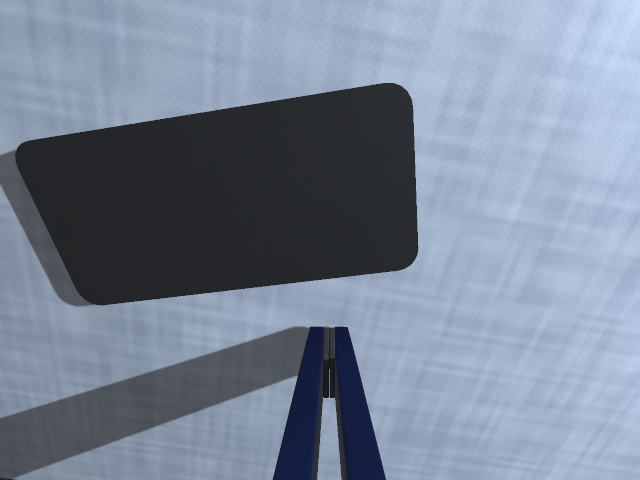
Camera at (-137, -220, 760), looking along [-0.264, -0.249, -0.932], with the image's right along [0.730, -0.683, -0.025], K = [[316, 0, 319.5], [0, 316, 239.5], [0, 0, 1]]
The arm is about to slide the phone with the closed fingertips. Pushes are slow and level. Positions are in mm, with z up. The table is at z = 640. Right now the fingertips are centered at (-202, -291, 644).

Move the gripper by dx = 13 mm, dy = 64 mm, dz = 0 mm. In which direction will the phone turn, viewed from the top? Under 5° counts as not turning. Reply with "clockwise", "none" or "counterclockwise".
none

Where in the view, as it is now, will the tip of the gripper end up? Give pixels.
(243, 229)

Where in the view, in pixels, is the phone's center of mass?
(227, 206)

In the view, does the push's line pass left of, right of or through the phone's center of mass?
Through it

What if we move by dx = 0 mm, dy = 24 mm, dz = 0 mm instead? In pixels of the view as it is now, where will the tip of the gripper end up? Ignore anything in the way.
(290, 312)

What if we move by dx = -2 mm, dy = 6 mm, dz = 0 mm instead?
(315, 342)
